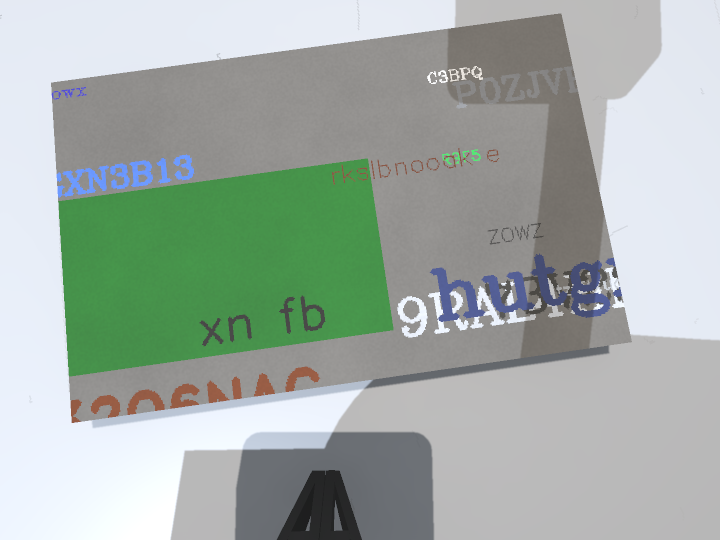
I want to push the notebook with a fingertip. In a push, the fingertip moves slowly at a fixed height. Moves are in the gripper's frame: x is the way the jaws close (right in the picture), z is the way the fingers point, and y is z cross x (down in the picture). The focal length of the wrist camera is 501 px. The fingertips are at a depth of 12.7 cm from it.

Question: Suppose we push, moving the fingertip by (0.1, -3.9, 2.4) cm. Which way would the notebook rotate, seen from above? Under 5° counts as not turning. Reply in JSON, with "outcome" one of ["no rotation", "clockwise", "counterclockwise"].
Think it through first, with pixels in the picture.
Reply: The push goes from (326, 477) to (327, 299).
In the picture, it goes mostly up.
The center of mass is at (331, 212).
The push's line passes through the center of mass.
Pushing up, through the center of mass, slides it with almost no turn.
Answer: {"outcome": "no rotation"}

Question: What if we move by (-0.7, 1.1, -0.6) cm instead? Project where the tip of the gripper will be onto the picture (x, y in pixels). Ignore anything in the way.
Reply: (301, 528)
